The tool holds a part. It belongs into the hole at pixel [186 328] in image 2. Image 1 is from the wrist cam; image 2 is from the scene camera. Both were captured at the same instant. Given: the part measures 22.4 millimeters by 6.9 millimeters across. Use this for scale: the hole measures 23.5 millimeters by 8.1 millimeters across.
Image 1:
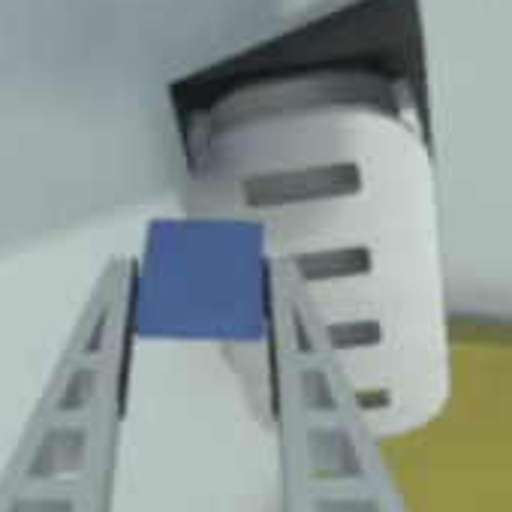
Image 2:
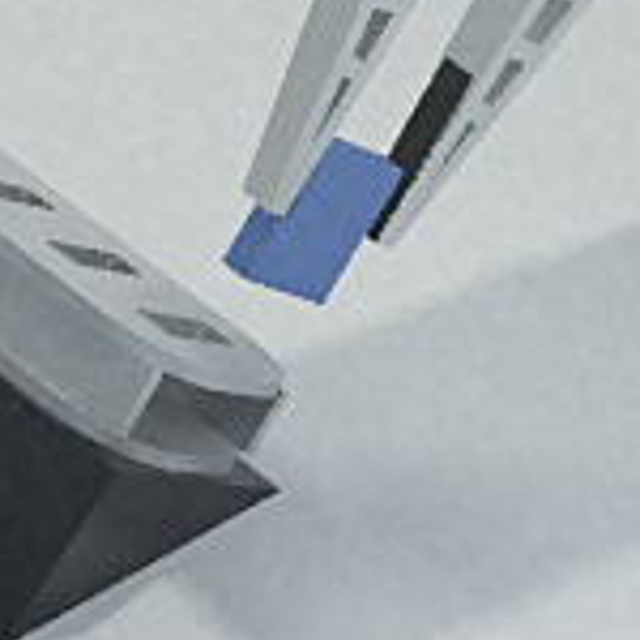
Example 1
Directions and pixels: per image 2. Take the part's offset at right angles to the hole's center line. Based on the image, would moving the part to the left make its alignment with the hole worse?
No
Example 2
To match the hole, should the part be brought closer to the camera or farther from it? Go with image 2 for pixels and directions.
Closer
